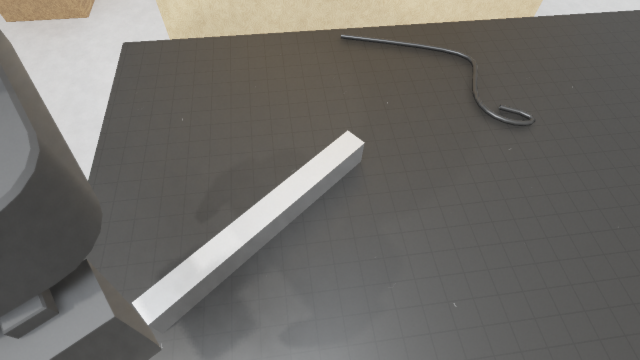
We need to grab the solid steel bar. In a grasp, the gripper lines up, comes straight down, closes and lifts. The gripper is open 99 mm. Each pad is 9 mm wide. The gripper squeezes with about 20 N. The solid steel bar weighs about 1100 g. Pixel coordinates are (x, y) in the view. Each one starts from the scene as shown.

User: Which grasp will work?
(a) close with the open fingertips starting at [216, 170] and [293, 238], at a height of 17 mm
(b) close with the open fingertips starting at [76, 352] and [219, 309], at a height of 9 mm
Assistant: (a)
